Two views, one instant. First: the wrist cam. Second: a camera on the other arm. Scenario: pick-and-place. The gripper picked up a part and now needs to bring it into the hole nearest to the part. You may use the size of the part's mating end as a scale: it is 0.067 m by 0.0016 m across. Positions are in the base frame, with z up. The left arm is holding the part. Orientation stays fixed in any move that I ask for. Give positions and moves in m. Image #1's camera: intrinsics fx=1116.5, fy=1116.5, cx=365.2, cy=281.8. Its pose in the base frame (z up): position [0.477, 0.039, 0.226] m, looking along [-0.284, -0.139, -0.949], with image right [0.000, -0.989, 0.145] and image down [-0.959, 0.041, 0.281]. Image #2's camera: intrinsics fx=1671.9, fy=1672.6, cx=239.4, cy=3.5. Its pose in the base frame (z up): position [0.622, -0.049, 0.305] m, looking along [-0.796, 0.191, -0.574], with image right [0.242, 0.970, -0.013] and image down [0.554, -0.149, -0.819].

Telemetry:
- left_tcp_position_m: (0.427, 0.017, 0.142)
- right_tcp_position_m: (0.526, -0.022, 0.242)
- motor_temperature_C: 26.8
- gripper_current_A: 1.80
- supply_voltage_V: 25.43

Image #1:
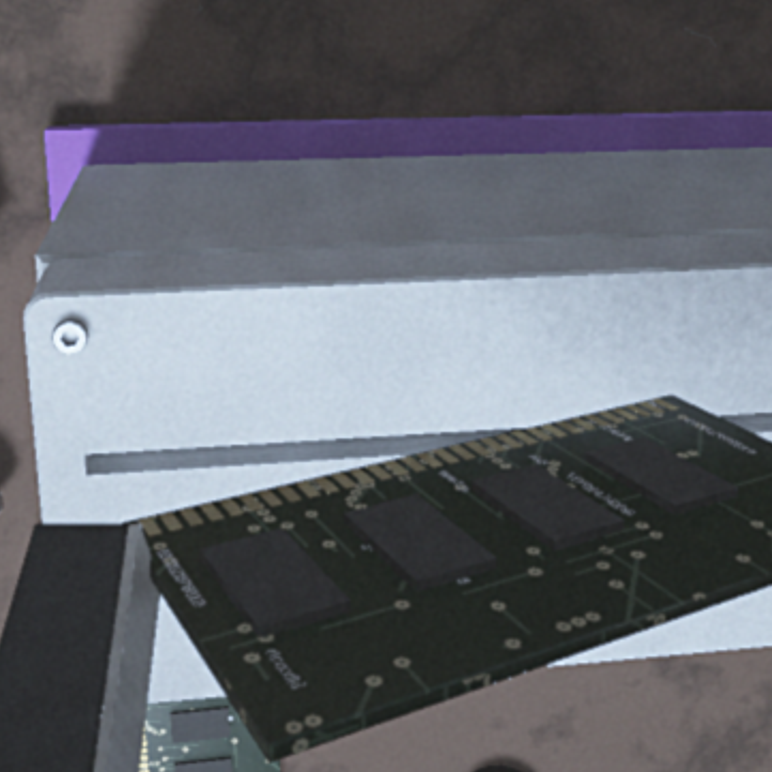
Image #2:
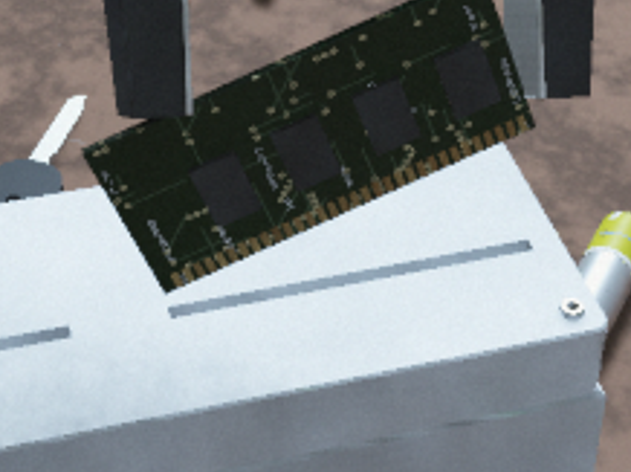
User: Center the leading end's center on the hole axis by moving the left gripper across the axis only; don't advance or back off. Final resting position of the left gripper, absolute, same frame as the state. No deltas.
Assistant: (0.415, 0.022, 0.142)

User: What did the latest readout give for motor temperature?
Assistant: 26.8 C
